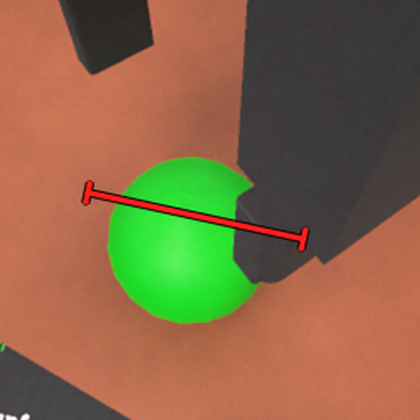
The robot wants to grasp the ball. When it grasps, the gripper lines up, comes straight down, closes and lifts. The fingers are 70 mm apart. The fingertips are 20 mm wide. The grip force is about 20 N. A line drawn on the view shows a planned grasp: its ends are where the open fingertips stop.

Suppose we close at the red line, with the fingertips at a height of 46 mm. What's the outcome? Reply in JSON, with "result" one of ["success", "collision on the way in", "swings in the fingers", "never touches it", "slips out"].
{"result": "slips out"}
